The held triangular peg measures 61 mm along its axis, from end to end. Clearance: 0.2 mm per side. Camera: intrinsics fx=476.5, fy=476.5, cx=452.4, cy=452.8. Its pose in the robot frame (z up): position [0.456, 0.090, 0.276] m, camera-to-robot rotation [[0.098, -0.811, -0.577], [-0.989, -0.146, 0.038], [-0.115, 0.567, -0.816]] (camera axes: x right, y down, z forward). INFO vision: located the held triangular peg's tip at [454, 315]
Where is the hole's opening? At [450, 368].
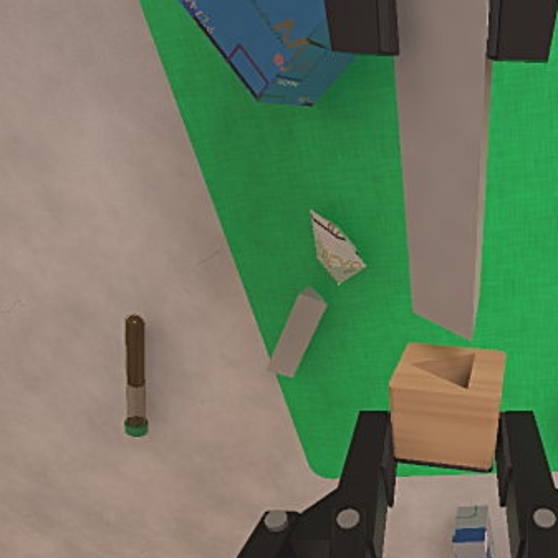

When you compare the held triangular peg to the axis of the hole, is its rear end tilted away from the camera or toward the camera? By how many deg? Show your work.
If it were straight, the held triangular peg would be seen about 67° from end-on
It's seen about 53° from end-on
Its rear end leans 67 - 53 = 14° toward the camera, so its tip points away from the camera
So: 14° toward

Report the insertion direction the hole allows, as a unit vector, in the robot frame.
[-1.00, -0.06, -0.07]

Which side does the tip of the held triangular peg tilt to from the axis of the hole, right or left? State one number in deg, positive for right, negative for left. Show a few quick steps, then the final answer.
Tip at [454, 315]
50 mm back along its center line: [457, 59]
If it were straight, that would be at [464, 49]
The difference has a component of 6.4 px left
At about 5.86 px/mm, that's 6.4 / 5.86 = 1.1 mm
Its rear end leans asin(1.1 / 50) = 1° that way, so its tip points right
So: +1

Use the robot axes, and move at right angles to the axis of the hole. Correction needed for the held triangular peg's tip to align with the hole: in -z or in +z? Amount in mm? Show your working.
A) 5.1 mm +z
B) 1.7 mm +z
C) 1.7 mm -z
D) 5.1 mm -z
Move right ≈ -0.5 mm, along [0.07, -0.99, -0.10]
Move away from the camera ≈ -5.1 mm, along [0.07, 0.11, -0.99]
z: -0.5 × -0.1 + -5.1 × -0.99 = 5.1 mm
So: A

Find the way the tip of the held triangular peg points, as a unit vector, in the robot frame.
[-0.95, -0.05, -0.32]

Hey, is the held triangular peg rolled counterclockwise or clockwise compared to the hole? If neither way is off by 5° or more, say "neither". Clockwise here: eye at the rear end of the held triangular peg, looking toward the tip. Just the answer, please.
neither

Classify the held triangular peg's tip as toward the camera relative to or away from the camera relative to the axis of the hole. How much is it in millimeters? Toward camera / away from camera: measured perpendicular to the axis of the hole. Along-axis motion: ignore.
5.1 mm away

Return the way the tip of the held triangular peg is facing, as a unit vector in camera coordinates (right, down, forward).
[-0.01, 0.59, 0.80]

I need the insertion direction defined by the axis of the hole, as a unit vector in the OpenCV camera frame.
[-0.03, 0.77, 0.63]

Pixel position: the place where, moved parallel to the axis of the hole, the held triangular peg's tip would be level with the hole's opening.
[453, 358]
